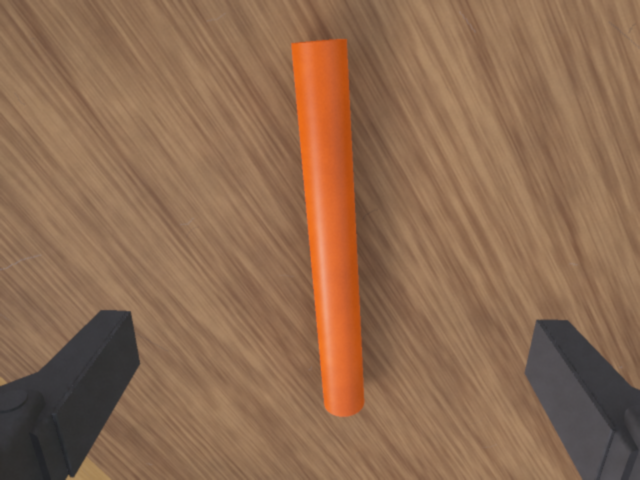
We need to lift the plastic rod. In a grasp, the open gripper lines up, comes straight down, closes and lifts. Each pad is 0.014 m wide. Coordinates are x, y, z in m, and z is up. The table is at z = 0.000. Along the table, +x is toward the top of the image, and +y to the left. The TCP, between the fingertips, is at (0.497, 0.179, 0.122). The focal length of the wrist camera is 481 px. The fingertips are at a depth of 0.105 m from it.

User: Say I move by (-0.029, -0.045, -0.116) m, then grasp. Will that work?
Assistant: No
